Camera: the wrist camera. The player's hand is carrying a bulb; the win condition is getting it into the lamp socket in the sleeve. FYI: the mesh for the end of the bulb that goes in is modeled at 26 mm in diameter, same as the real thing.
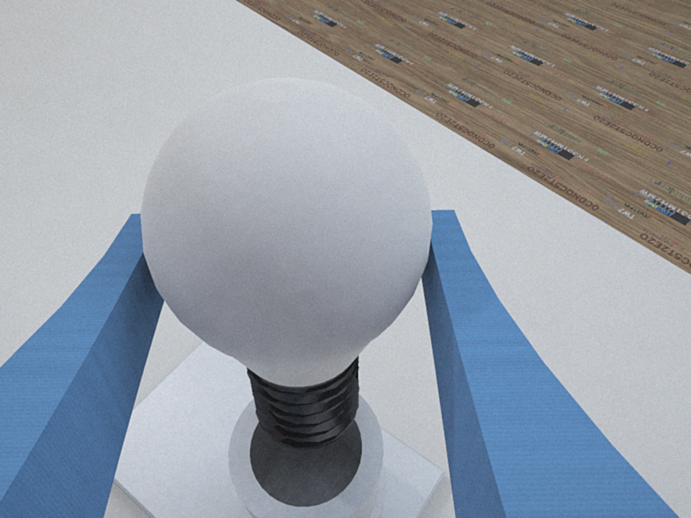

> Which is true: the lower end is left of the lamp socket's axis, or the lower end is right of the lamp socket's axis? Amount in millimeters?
2.3 mm right

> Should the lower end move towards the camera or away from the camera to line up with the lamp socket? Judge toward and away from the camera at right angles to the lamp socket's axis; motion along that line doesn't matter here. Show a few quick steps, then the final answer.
Lower end at (307, 405), lamp socket at (306, 446)
Gap along the axis ≈ 3.5 mm
Pushed straight in, it lands at (308, 410)
Its miss has a component of 34.4 px away from the camera
Scale that way ≈ 3.89 px/mm
Offset = 34.4 / 3.89 = 8.8 mm
=> Towards

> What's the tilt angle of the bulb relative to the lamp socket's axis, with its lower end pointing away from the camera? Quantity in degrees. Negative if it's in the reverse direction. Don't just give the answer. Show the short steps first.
Lower end at (307, 405)
50 mm back along its center line: (293, 253)
If it were straight, that would be at (288, 291)
The difference has a component of 39.4 px away from the camera
At about 4.36 px/mm, that's 39.4 / 4.36 = 9.0 mm
Its top leans asin(9.0 / 50) = 10° that way, so its lower end points towards the camera
=> -10

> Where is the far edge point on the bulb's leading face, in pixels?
(300, 368)

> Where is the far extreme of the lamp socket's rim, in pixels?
(296, 395)

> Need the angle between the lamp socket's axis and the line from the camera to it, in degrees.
19

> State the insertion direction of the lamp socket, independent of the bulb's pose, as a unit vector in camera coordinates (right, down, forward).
[0.01, 0.62, 0.79]

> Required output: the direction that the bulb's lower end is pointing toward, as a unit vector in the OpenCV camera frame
[0.01, 0.75, 0.66]

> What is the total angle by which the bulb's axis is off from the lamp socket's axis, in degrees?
11
